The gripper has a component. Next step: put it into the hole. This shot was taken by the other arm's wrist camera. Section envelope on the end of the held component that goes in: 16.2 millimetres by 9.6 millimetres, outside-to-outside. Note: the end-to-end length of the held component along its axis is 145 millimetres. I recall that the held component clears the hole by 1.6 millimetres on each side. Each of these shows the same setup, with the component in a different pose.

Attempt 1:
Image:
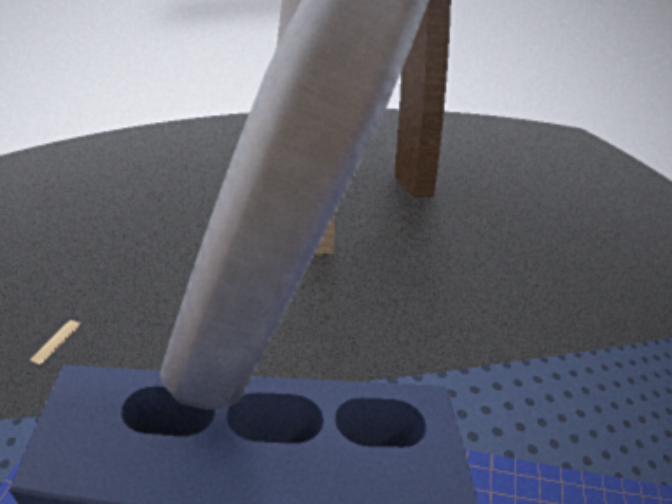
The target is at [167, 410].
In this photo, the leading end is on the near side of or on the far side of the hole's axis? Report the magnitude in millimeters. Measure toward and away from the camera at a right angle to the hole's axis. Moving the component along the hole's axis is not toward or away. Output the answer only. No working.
Near side, 2 mm
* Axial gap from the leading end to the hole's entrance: 5 mm

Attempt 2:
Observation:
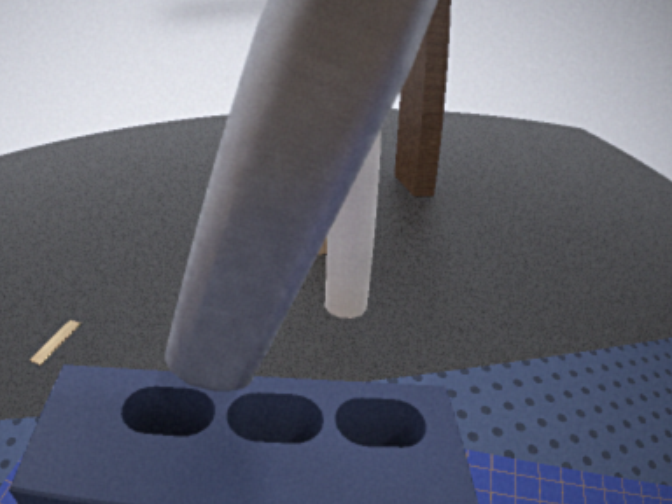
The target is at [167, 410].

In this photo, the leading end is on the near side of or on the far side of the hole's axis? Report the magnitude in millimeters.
Near side, 3 mm

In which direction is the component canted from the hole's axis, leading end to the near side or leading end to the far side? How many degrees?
Far side, 12°
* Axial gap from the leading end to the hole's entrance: 11 mm
